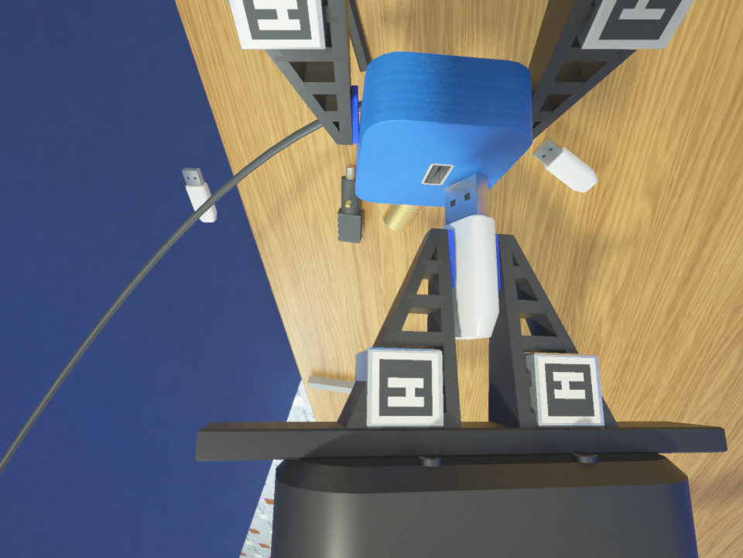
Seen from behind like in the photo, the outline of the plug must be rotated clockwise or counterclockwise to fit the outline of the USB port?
counterclockwise
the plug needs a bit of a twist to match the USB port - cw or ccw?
ccw
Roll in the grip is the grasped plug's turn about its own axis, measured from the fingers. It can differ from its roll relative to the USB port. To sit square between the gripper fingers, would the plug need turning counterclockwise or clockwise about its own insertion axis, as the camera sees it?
Counterclockwise
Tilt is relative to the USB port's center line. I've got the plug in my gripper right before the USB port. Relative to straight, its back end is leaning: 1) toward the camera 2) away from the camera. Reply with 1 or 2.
1
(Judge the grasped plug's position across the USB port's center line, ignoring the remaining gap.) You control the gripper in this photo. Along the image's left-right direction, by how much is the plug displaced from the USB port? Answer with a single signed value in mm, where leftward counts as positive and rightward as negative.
-7.6 mm
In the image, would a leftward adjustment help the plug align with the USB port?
Yes
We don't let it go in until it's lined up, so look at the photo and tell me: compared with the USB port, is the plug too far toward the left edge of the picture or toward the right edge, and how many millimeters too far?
Toward the right edge, 7.6 mm
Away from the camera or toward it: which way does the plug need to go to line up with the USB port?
toward
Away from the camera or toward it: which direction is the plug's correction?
Toward the camera.
